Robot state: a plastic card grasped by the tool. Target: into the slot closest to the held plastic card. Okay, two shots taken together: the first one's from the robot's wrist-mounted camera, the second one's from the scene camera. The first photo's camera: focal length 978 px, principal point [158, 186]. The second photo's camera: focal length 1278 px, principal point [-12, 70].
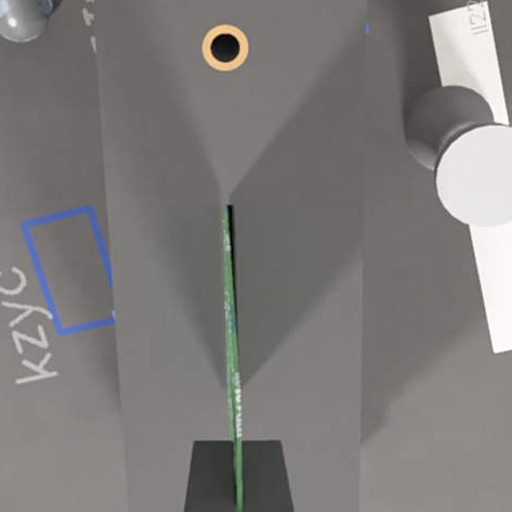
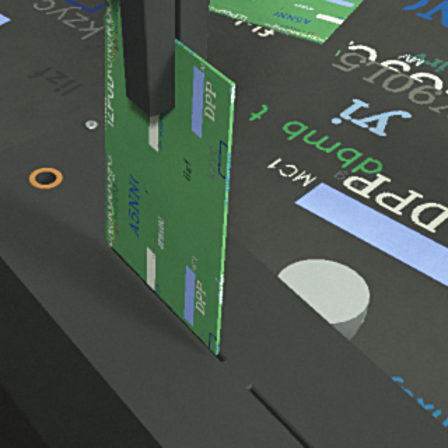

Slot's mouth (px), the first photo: [232, 307]
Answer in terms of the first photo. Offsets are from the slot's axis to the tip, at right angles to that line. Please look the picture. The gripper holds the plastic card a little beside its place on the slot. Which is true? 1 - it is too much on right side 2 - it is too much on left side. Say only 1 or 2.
2
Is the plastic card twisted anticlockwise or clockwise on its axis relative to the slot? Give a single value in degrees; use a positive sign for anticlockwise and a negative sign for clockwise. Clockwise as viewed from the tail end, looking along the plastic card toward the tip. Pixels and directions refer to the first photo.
-0.3
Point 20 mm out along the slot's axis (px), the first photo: [233, 344]
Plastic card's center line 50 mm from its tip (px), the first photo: [233, 416]
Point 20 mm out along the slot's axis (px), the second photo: [164, 245]
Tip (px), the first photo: [227, 309]
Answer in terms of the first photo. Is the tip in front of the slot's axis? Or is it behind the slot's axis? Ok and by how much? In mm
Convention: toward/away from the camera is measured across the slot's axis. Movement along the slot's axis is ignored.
0 mm
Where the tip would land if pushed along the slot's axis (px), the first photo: [227, 305]
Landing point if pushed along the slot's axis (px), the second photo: [159, 299]
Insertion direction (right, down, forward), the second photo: [0.08, 0.83, 0.55]
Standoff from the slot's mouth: 2 mm
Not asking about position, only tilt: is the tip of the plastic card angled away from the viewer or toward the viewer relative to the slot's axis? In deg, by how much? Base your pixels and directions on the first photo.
Toward, 0.2 deg
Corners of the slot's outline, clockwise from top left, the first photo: [227, 209], [232, 209], [237, 398], [233, 398]
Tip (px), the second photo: [159, 294]
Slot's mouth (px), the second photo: [164, 299]
